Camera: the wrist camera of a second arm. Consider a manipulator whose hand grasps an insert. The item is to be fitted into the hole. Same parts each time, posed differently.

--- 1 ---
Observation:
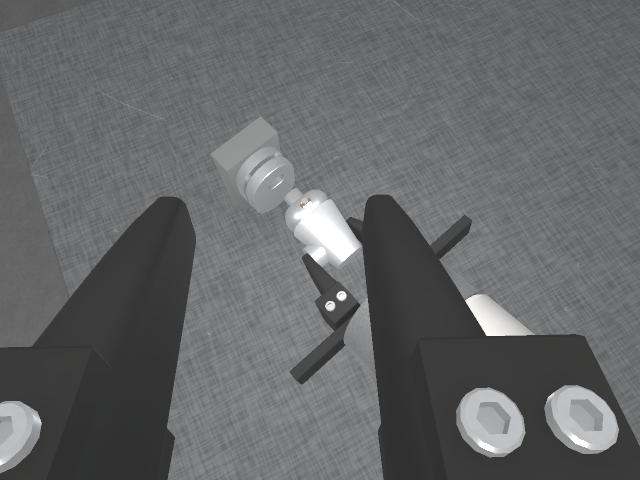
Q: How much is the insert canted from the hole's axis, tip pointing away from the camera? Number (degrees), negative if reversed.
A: 0.6
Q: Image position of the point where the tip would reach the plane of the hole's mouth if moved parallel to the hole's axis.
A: (278, 181)

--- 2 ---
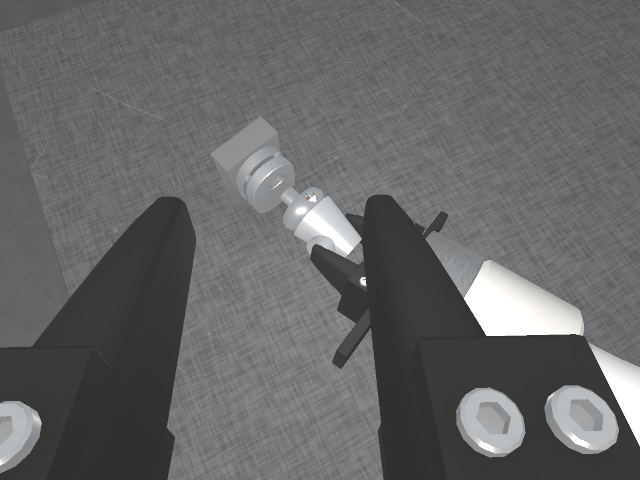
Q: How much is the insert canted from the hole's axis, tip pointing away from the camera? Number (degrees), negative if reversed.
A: -7.8
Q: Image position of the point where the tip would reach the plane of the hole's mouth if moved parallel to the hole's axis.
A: (276, 183)
